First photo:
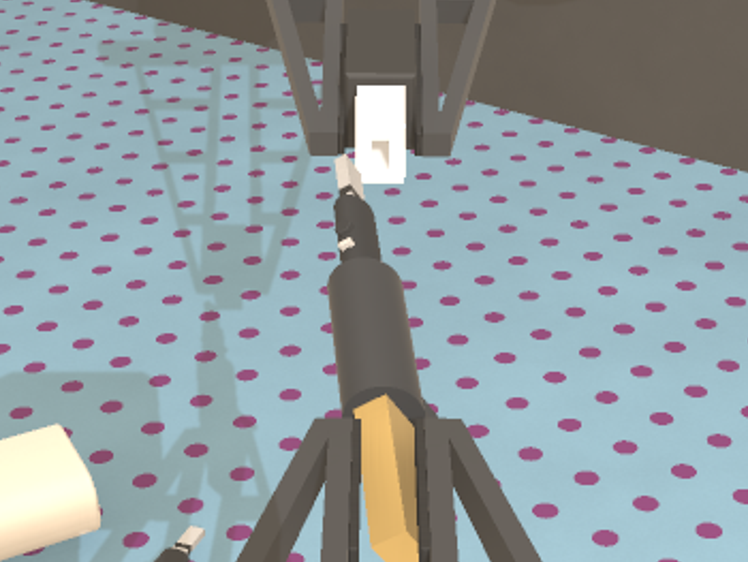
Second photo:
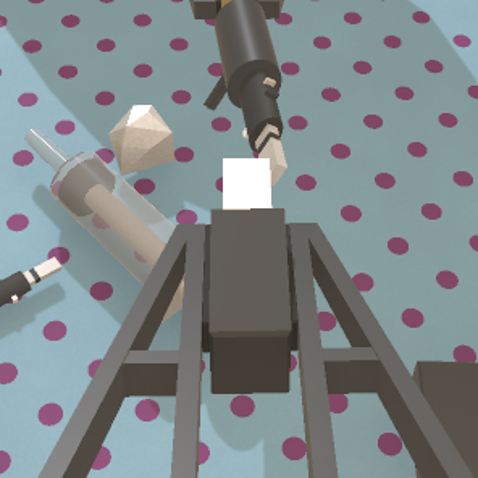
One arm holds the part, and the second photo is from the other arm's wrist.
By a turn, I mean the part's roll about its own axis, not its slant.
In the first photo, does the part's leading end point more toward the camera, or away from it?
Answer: Away
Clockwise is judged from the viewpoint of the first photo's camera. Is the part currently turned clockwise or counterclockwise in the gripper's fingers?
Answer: Counterclockwise
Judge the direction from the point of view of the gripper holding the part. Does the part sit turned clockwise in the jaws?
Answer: No
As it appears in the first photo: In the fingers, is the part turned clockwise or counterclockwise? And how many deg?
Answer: 30° counterclockwise
